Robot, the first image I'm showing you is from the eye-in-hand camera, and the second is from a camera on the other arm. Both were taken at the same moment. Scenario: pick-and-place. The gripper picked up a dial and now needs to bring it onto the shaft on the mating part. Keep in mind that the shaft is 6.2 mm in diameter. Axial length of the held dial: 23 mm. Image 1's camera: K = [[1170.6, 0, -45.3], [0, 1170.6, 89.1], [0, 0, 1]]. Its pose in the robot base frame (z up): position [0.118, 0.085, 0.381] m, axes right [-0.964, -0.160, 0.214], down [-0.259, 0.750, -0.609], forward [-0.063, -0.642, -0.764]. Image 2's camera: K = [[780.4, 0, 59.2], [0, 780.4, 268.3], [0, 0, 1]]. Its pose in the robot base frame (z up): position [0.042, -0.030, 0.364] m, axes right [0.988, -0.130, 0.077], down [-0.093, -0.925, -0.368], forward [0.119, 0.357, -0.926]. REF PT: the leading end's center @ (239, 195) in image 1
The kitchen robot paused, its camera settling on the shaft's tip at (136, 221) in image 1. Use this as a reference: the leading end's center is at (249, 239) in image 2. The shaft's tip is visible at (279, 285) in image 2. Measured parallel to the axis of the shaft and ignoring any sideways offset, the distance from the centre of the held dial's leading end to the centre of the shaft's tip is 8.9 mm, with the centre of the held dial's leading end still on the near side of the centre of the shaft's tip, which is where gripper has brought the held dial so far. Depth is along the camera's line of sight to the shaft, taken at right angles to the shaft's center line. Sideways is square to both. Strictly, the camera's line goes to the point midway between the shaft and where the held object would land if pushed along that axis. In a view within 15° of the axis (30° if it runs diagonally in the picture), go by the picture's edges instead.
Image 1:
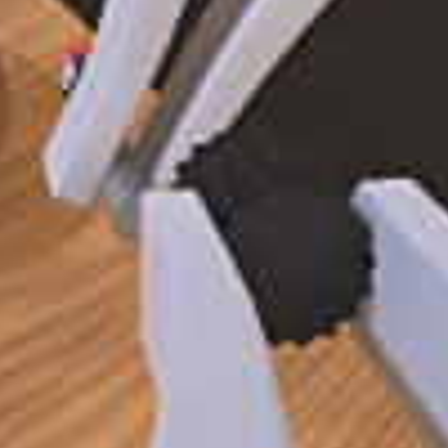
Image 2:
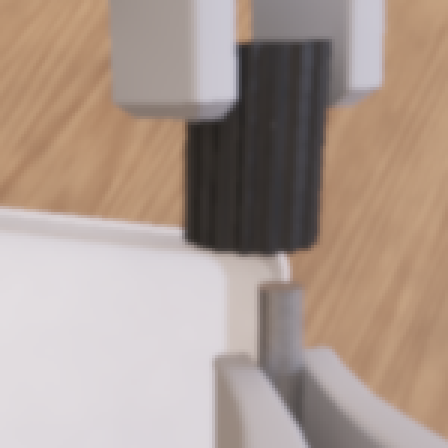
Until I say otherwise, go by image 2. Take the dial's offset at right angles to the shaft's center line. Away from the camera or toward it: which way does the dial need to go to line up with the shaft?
away
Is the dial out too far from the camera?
No
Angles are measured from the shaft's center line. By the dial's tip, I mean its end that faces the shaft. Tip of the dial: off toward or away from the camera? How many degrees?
Away, 2°
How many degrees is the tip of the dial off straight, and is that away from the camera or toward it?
2°, away from the camera
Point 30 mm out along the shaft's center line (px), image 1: (179, 339)
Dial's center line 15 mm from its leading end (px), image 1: (271, 240)
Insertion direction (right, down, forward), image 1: [0.01, -0.27, 0.96]
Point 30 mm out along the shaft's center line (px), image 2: (280, 58)
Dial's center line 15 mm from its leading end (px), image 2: (254, 113)
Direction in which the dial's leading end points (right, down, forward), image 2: [0.03, 0.96, 0.28]
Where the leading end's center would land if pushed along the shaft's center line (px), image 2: (249, 310)
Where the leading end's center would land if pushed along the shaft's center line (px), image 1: (222, 168)
